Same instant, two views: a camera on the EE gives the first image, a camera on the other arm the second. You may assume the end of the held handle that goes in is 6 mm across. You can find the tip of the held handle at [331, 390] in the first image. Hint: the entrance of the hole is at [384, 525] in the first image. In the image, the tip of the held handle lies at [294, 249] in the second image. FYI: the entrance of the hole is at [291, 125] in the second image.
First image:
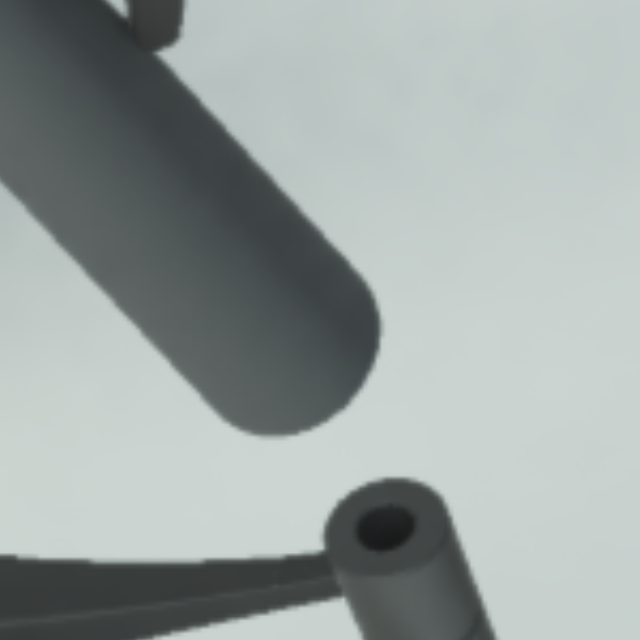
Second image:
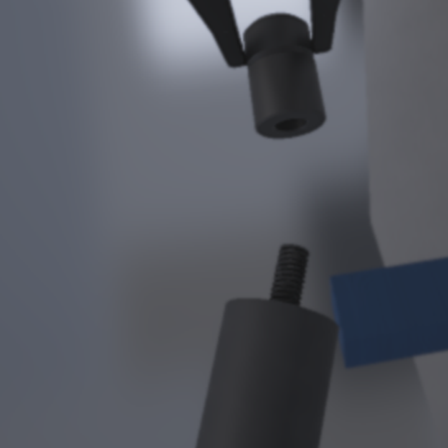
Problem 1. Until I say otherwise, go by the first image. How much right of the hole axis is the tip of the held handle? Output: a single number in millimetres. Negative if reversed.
0
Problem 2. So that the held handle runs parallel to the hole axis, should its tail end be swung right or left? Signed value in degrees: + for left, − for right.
-12
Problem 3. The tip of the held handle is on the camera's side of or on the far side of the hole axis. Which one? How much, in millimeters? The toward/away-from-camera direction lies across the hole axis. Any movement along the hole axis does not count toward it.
camera's side, 3 mm
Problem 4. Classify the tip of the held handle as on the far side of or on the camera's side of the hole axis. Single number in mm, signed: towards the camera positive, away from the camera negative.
3
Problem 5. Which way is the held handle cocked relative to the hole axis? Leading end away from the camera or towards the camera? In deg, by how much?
away, 18 deg
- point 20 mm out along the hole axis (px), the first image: [334, 399]
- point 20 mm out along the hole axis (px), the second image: [307, 223]
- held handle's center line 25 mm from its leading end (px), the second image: [266, 400]
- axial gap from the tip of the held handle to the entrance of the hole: 24 mm
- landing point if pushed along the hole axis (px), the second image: [276, 129]
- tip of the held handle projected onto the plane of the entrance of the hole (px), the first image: [393, 545]
